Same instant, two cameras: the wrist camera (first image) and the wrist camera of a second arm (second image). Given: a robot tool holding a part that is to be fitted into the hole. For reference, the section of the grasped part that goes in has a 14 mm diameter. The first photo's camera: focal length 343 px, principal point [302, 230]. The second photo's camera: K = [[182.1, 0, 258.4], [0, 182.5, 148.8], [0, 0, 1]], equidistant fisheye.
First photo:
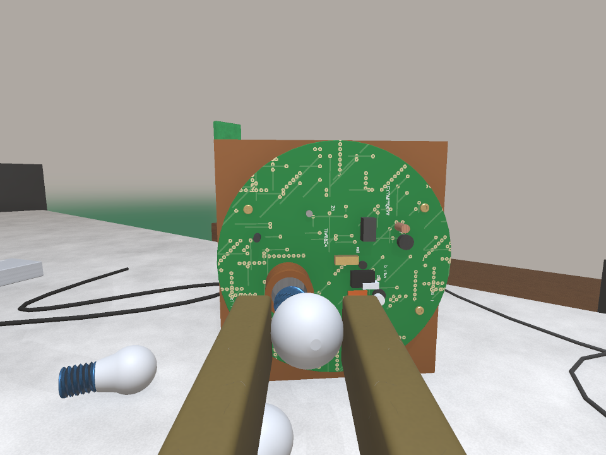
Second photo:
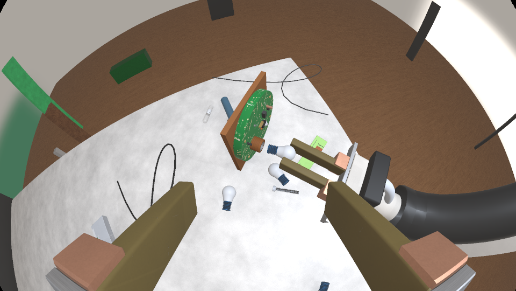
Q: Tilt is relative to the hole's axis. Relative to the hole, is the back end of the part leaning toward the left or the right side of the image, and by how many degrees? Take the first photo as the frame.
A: Toward the right side, 7 degrees
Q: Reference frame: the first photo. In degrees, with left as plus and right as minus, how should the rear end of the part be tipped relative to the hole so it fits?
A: +7°
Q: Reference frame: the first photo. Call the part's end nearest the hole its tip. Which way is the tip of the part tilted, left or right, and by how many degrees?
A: Left, 7 degrees
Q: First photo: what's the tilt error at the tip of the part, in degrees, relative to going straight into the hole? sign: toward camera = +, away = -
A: -2°
